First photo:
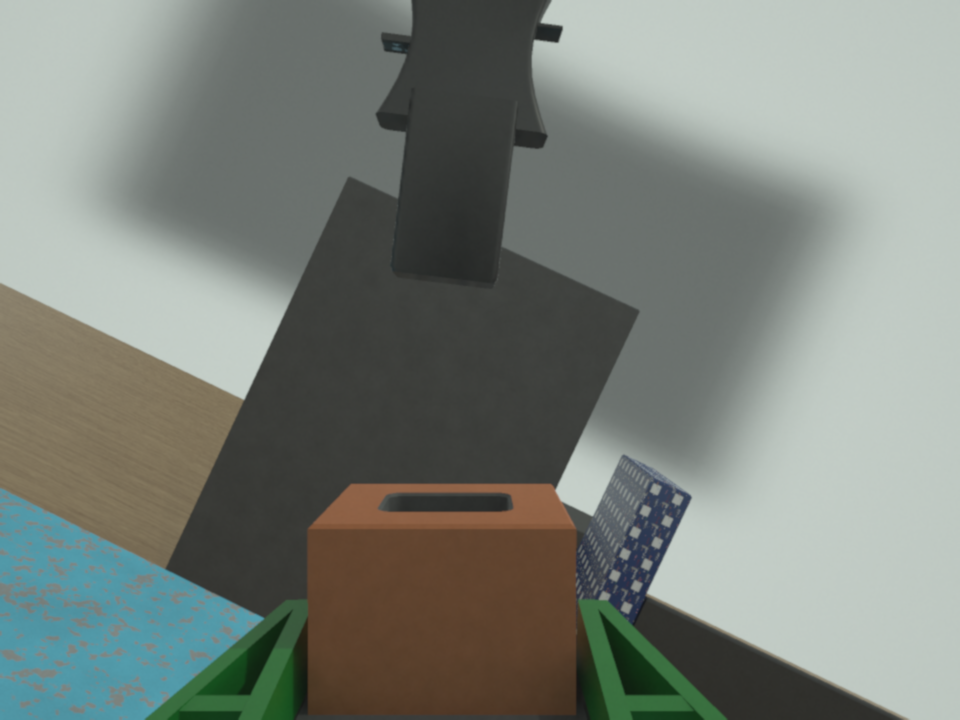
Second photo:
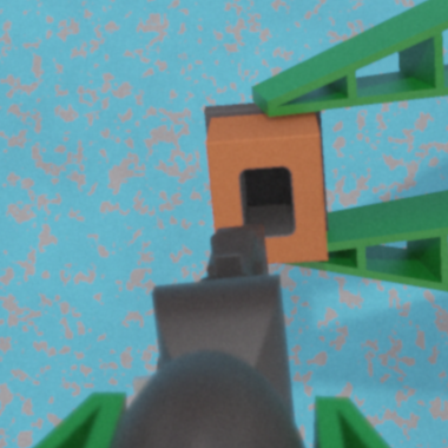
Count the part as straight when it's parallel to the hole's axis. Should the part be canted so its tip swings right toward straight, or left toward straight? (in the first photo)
Right

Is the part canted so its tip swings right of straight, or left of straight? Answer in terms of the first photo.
Left

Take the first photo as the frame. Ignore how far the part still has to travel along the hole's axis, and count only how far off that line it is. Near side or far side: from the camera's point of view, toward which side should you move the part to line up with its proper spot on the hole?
Near side

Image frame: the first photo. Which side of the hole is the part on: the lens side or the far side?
the far side
